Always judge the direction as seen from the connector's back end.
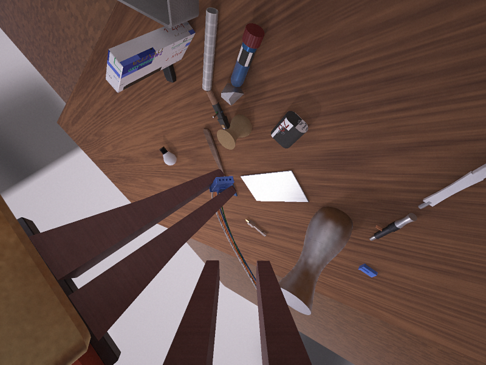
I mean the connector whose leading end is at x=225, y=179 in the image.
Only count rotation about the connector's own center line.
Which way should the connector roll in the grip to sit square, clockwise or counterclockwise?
clockwise

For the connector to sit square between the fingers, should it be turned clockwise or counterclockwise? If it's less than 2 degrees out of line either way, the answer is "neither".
clockwise
